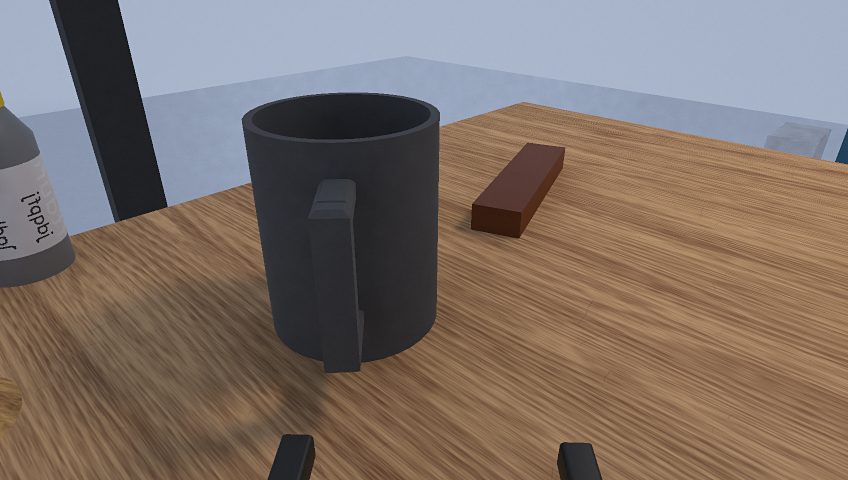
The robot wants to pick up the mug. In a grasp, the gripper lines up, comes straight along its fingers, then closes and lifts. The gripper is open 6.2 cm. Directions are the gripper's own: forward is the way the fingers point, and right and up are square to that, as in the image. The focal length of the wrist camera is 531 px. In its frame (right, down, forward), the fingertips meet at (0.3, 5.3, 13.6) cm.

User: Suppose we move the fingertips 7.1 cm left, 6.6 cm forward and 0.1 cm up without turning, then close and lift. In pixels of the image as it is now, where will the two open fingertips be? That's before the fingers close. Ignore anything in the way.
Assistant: (164, 294) and (330, 297)

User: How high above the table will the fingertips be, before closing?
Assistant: 3.3 cm

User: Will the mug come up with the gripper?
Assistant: No

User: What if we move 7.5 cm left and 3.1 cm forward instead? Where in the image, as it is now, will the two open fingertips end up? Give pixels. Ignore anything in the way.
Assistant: (99, 358) and (296, 363)

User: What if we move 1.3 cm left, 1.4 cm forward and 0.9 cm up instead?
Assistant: (275, 379) and (503, 385)
